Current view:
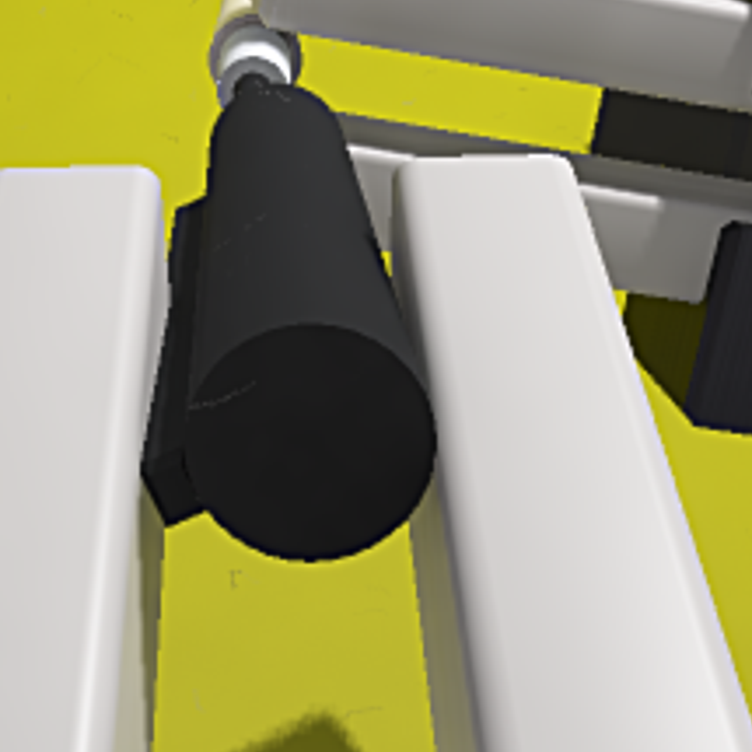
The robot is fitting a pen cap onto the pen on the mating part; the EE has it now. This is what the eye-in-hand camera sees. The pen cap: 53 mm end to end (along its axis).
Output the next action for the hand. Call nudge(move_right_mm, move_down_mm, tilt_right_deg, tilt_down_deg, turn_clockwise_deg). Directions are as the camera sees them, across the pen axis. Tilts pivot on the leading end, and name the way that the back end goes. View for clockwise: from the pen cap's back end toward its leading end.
nudge(-2.0, -2.5, -1, 0, 0)

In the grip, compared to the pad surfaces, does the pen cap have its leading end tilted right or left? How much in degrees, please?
Left, 1.0°

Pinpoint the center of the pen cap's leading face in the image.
(276, 148)

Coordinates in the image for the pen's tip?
(251, 116)

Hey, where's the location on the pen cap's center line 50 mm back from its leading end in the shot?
(306, 411)

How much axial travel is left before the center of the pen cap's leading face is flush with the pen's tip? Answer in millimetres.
Hard to tell from nearly end-on: about 0 to 4 mm. A side view would settle it.

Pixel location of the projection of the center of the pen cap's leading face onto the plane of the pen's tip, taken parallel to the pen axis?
(276, 148)
